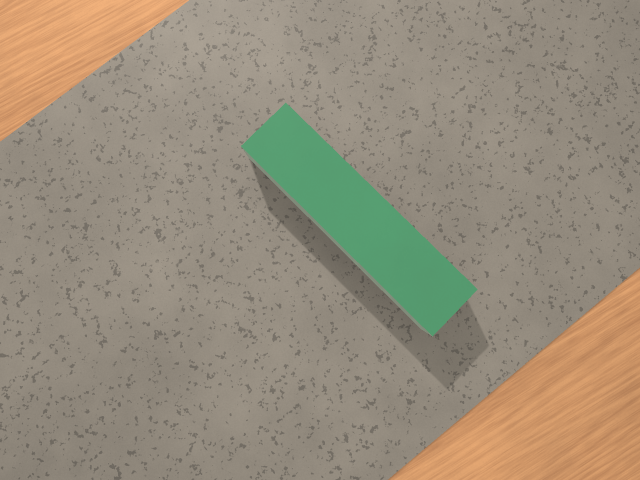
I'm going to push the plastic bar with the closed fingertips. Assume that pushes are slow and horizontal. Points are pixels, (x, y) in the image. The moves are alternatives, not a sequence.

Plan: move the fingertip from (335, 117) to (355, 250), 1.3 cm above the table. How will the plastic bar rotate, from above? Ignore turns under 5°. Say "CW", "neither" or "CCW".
CCW

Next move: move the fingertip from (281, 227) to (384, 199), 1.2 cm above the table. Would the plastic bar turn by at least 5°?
Yes.

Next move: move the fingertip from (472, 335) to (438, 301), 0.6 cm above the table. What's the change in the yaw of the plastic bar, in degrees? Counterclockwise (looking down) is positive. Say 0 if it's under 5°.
0

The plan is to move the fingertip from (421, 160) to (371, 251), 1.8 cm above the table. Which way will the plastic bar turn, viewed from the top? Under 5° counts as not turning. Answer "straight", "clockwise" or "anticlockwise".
clockwise

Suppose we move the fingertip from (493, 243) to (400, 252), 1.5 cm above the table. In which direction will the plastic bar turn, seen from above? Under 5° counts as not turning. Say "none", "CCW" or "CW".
CW

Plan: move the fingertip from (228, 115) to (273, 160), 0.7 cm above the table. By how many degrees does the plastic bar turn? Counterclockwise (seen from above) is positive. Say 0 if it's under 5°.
0

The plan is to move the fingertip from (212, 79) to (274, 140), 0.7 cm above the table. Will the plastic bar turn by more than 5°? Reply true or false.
false

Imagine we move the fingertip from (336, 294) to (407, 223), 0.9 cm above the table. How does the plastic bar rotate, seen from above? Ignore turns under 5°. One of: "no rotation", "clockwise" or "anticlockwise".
anticlockwise

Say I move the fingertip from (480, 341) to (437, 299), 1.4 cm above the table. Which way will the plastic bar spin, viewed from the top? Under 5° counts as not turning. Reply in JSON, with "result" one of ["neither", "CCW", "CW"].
{"result": "neither"}

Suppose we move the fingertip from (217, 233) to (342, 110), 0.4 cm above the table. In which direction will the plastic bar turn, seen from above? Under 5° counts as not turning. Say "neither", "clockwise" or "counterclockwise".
clockwise

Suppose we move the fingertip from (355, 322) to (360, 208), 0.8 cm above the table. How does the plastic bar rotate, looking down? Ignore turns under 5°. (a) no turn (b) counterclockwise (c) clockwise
b

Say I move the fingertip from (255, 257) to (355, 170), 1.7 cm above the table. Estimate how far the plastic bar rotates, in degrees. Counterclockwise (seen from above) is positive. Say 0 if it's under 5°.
-35
